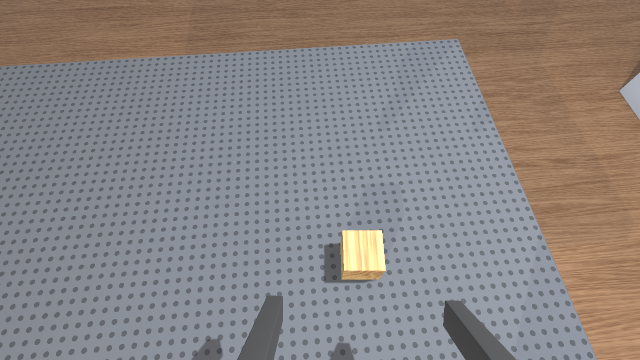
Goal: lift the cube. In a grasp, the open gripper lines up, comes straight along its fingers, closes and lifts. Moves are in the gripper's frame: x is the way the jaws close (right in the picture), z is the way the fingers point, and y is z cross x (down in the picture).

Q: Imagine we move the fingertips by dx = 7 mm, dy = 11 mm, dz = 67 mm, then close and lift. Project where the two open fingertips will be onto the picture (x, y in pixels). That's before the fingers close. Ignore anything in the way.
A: (305, 273) and (416, 276)

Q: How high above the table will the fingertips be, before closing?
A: 33 mm

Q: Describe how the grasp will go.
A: The fingers miss it, and close on air.

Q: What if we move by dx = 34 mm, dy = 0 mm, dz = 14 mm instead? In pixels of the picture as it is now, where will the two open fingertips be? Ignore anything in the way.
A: (354, 296) and (501, 300)
